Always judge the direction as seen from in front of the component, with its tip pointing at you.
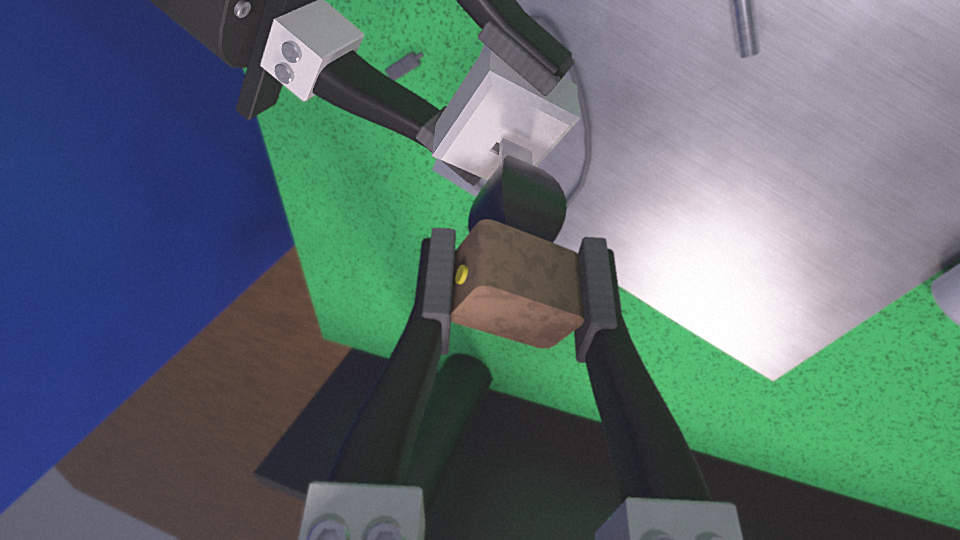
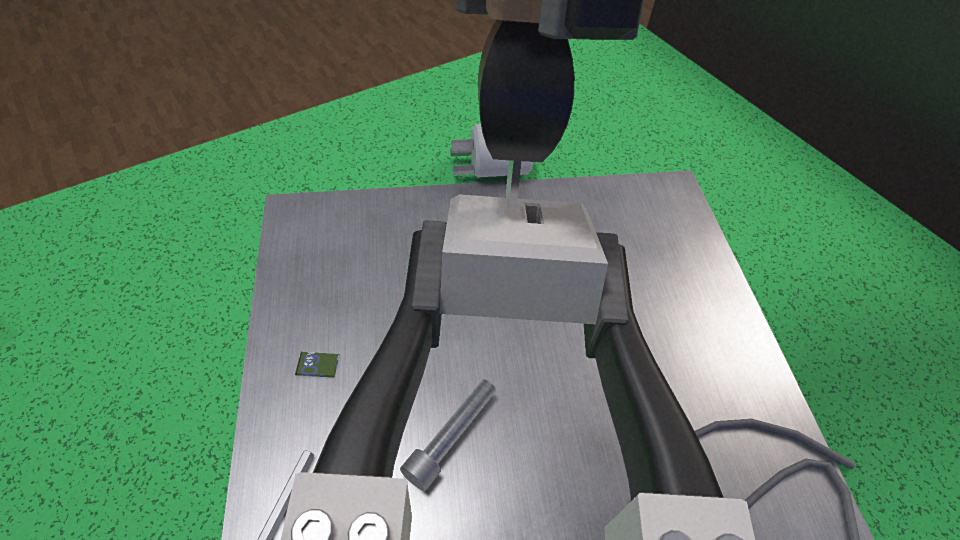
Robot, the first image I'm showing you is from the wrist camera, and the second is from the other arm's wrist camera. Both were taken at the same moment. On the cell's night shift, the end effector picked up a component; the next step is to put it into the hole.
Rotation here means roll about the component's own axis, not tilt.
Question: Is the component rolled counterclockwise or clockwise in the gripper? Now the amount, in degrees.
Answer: Counterclockwise, 25 degrees
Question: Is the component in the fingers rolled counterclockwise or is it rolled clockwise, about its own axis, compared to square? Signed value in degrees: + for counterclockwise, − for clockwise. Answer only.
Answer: 25
